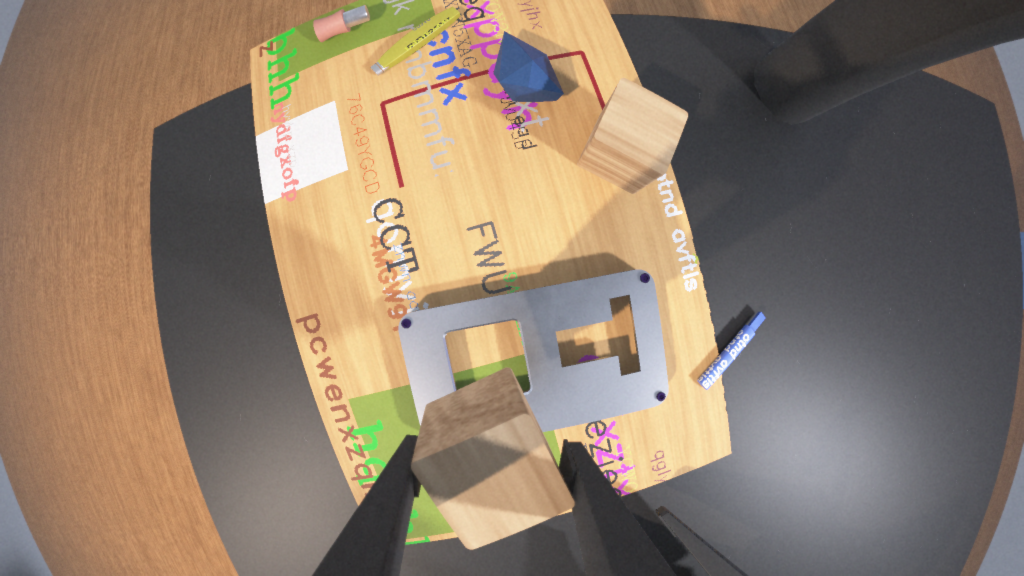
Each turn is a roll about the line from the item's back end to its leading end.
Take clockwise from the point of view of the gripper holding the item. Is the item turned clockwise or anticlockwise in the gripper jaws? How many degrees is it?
29 deg anticlockwise
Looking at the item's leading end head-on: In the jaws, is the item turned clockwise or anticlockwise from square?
clockwise
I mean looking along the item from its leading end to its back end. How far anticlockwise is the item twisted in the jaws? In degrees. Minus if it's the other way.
-29
